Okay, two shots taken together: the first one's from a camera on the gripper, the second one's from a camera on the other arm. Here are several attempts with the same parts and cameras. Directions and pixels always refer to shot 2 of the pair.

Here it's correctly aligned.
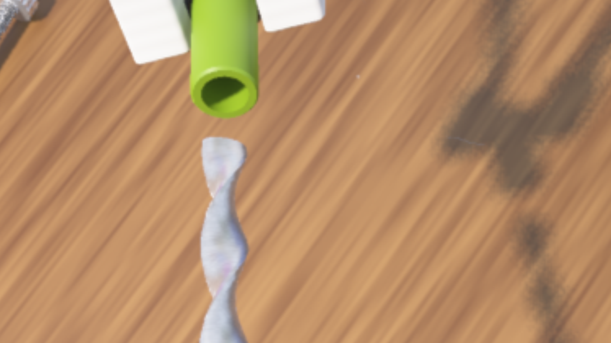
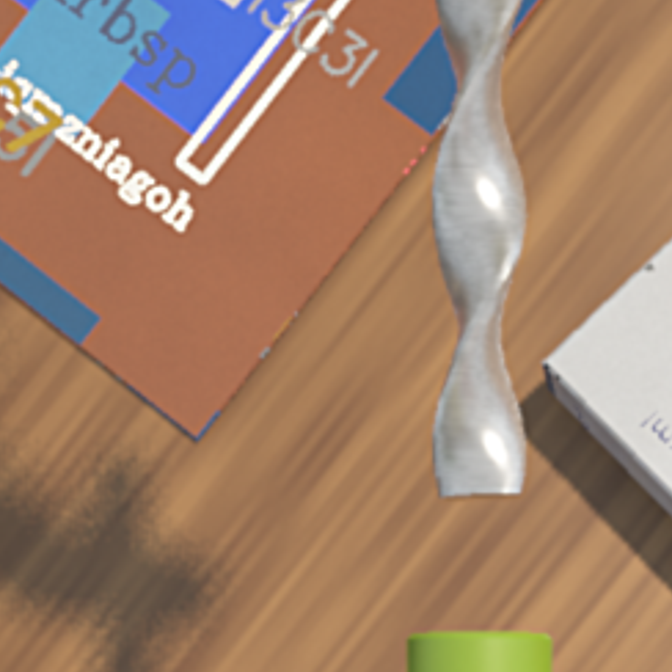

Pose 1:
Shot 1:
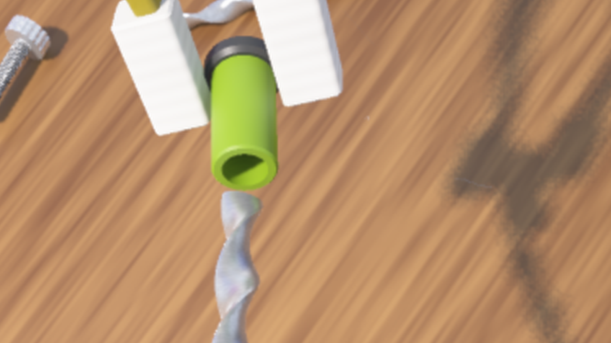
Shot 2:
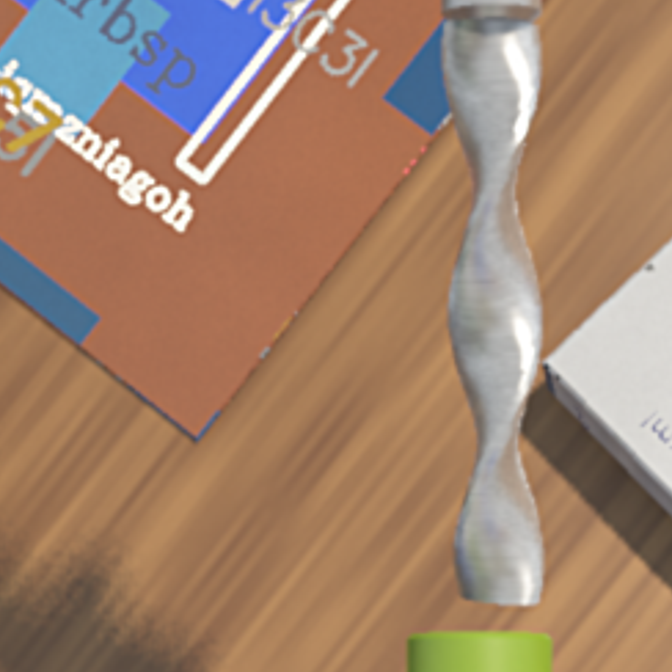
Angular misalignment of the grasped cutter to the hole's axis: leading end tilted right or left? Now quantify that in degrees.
Right, 1°
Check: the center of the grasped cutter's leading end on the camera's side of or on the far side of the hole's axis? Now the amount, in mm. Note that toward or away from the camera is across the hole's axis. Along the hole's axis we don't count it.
Far side, 4.0 mm
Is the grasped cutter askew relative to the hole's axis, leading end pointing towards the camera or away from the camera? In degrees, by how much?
Away, 13°
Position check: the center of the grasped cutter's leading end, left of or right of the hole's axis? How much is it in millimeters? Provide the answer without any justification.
Right, 1.6 mm

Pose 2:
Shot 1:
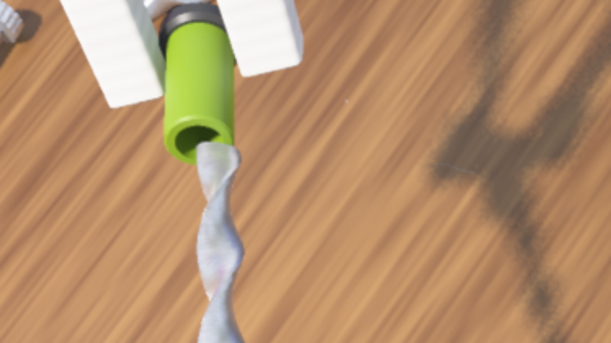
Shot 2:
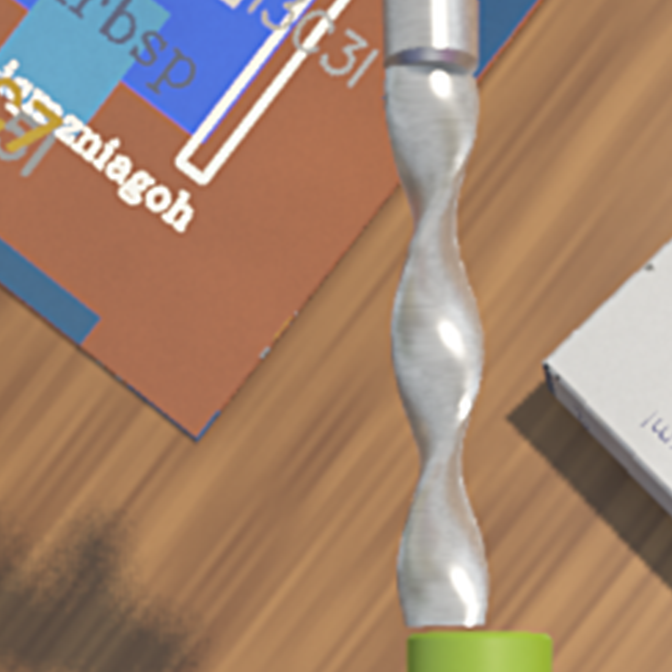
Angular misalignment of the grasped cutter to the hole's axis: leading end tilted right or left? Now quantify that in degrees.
Right, 1°
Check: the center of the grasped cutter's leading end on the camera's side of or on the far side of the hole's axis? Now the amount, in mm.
Far side, 1.8 mm
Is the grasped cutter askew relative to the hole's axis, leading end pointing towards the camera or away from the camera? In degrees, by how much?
Away, 1°
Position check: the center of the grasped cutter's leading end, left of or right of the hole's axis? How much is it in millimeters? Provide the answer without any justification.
Left, 2.8 mm

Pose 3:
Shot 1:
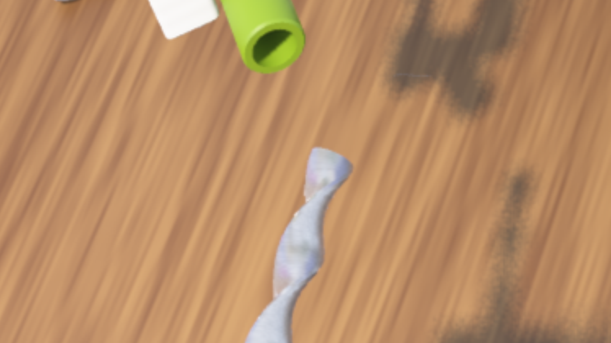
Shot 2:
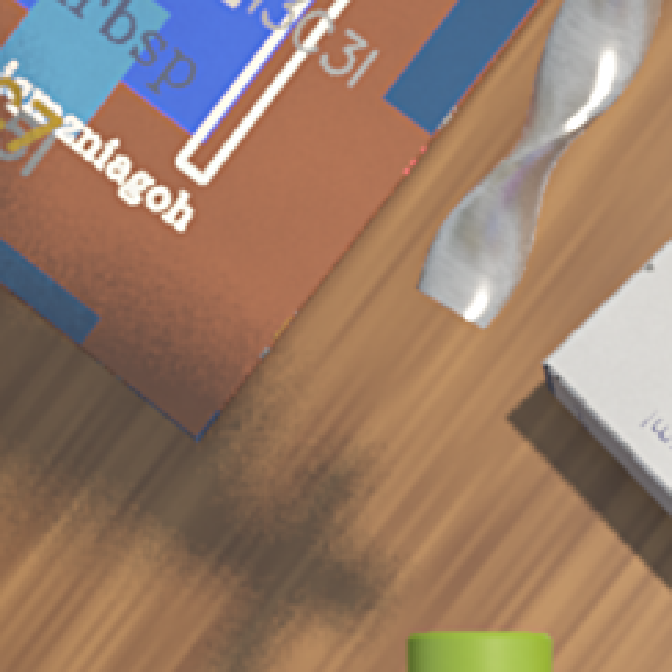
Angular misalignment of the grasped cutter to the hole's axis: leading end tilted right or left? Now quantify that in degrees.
Left, 30°
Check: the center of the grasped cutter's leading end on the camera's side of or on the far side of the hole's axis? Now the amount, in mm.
Far side, 0.9 mm
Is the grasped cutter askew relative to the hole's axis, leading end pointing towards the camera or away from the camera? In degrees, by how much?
Away, 11°
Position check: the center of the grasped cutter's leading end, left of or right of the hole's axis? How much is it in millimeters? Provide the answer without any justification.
Left, 2.3 mm

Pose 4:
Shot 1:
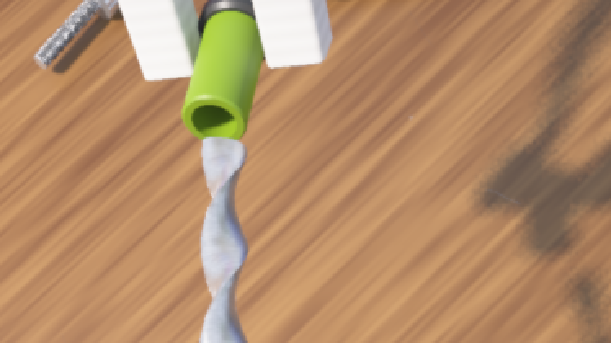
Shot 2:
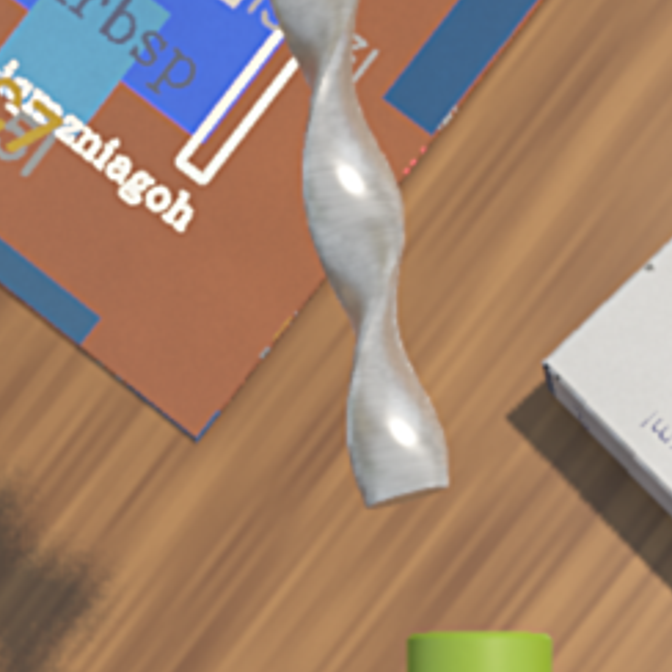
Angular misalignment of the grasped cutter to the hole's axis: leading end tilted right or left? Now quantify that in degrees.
Right, 10°
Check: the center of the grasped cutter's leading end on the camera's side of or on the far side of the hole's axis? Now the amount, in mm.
Camera's side, 4.4 mm
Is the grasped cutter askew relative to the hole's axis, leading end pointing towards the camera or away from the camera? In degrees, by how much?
Towards, 4°
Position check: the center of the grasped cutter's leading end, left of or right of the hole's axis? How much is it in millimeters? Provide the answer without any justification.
Left, 5.6 mm
